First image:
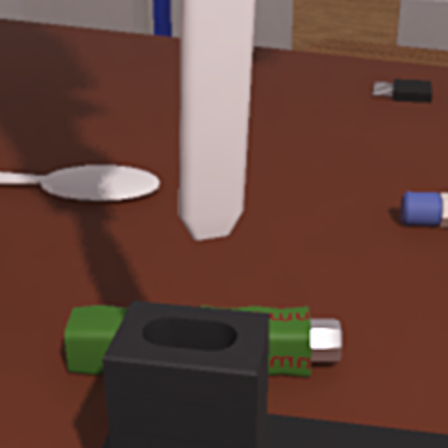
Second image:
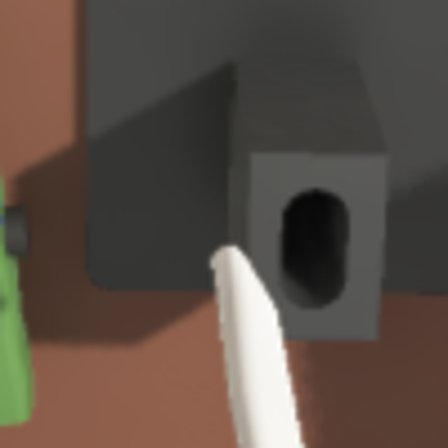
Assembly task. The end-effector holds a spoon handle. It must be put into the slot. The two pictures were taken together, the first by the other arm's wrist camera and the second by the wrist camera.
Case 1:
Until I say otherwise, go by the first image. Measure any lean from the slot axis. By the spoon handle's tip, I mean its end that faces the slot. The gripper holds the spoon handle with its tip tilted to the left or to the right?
The tip is tilted to the left.
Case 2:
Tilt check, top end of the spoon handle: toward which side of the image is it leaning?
Right
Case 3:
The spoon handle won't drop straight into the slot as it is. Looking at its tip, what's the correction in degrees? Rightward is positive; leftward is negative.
+2.5°
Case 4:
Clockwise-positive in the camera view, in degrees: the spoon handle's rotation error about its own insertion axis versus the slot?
-30.9°
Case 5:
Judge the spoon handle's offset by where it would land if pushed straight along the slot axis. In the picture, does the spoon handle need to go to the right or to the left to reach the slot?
It needs to go to the left.
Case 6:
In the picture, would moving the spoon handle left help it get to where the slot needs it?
Yes
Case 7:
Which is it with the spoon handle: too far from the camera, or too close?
Too far from the camera, 8.2 mm.
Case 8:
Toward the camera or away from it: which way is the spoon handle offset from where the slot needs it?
Away
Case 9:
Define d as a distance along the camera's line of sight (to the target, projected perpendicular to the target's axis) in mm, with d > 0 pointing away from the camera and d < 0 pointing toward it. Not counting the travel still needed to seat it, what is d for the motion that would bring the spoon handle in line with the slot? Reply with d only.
-8.2
